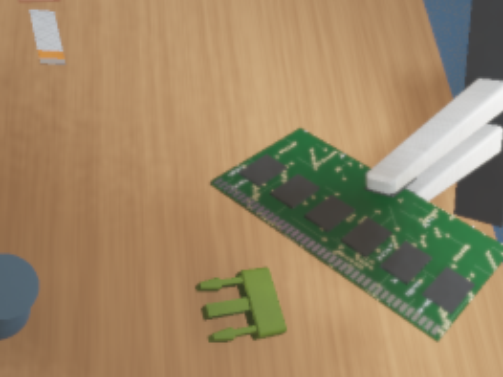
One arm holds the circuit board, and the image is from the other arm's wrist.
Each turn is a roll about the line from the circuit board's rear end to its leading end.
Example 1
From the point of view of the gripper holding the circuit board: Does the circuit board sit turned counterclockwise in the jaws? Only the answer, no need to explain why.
Yes
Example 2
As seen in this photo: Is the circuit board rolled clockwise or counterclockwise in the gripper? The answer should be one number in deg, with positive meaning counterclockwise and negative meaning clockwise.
-18
